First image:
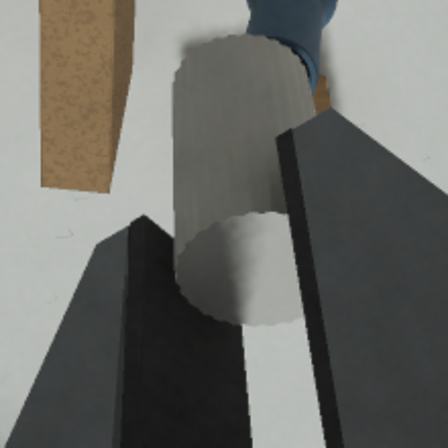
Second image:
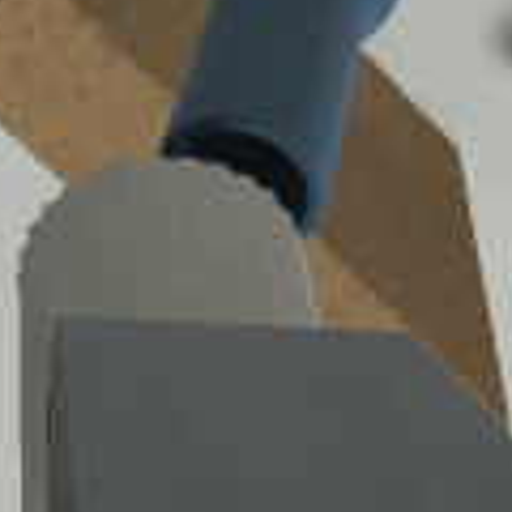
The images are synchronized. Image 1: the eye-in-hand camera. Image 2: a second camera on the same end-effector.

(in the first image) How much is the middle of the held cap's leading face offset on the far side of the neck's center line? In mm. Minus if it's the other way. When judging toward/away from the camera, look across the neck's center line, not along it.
-0.3
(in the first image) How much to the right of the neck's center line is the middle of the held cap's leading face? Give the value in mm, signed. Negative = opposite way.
-4.1
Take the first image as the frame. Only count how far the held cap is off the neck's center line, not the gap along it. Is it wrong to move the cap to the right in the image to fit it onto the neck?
No
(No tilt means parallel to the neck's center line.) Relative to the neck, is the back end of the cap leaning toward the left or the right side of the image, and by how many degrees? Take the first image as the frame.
Toward the right side, 15 degrees
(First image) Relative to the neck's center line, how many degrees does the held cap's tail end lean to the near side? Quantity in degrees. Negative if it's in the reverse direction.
-11
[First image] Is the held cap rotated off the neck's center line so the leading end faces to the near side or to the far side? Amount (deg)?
near side, 11°
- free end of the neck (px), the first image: (276, 74)
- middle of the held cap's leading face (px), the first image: (239, 87)
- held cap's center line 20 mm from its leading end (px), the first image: (257, 231)
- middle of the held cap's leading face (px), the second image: (160, 268)
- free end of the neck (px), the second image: (238, 187)
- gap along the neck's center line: 5.6 mm
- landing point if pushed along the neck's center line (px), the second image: (181, 204)
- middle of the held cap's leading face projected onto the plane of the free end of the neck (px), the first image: (245, 64)
